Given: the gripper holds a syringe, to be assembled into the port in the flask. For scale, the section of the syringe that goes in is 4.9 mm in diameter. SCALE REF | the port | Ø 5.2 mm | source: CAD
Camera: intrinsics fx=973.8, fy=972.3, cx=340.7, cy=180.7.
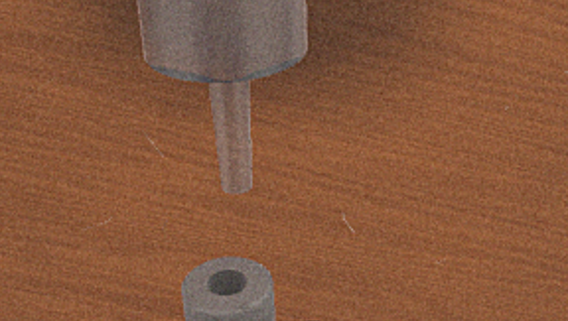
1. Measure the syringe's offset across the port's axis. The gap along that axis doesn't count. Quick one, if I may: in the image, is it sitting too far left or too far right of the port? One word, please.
right

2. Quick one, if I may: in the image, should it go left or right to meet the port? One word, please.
left

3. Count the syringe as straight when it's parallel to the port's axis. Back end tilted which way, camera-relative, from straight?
Away from the camera.

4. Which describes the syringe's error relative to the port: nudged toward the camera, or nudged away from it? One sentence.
It's nudged away from the camera.

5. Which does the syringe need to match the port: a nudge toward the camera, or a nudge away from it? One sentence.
It needs a nudge toward the camera.
